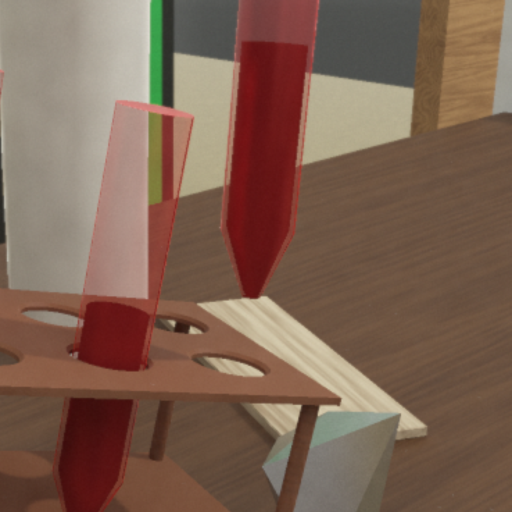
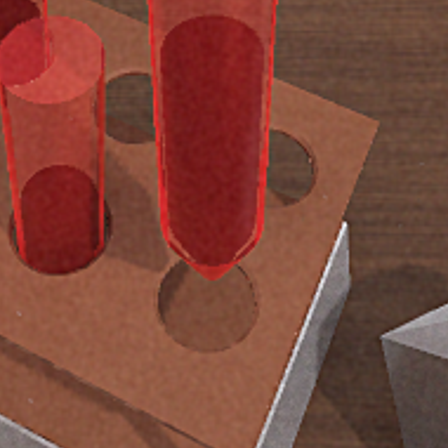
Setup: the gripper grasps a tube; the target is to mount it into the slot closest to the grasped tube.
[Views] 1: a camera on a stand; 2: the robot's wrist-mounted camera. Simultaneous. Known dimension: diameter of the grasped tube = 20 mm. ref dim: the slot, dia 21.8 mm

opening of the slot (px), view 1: [229, 362]
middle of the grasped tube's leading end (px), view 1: [251, 296]
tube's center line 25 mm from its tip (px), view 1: [259, 204]
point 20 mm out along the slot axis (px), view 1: [244, 292]
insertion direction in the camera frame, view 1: [-0.19, 0.91, 0.38]
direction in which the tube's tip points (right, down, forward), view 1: [-0.06, 0.92, 0.38]
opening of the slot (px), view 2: [206, 297]
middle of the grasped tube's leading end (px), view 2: [212, 269]
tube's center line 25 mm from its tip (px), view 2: [212, 197]
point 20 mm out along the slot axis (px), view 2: [214, 256]
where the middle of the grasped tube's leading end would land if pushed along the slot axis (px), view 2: [204, 309]
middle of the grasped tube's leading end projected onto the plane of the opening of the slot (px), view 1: [235, 365]
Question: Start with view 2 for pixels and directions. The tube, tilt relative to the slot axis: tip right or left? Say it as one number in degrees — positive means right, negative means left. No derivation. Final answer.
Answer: +5
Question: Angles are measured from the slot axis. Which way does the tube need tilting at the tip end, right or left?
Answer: Left
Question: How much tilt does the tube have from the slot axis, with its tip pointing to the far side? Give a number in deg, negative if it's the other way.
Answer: -5
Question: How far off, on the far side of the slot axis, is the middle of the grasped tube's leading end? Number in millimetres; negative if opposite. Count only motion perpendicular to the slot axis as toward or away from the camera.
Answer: -2.7
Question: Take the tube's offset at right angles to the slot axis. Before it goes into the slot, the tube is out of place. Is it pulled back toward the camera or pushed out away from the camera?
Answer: Pulled back
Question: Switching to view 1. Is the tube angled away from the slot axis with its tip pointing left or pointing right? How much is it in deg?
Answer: right, 7 deg
